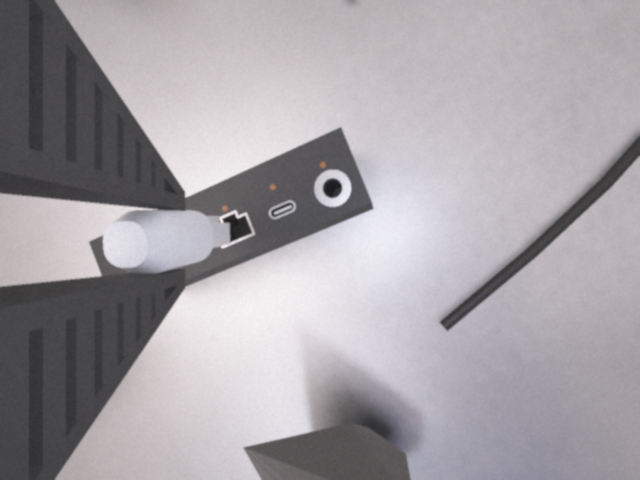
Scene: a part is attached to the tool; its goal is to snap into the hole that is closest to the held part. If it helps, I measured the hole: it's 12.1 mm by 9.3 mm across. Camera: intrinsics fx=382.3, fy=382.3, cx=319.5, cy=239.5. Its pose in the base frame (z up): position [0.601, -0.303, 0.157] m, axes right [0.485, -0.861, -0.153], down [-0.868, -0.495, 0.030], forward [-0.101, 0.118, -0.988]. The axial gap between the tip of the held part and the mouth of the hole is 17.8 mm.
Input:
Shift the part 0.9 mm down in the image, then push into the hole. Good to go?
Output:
No. That move goes the wrong way. Swing the part's back end 2° up in the image, pivoting on its leading end. Turn it 22° counterclockwise, as seen from its back end. Shift the part 0.9 mm up in the image. Then slide it straight in.
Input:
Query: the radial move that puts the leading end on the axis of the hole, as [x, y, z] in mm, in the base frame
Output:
[0.9, 0.2, 0.0]
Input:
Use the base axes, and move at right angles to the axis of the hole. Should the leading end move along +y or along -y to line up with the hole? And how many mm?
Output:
+y, 0.2 mm
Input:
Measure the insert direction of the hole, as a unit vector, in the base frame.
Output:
[0.00, 0.00, -1.00]
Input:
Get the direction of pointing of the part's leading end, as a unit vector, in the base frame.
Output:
[0.02, 0.03, -1.00]
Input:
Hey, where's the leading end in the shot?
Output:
(212, 233)
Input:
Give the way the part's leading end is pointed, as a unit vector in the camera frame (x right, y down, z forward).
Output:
[0.14, -0.07, 0.99]
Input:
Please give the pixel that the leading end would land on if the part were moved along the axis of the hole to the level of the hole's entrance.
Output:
(233, 232)
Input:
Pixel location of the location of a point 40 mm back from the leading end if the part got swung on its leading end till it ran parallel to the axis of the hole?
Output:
(128, 236)
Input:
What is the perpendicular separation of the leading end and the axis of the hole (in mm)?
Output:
0.9 mm
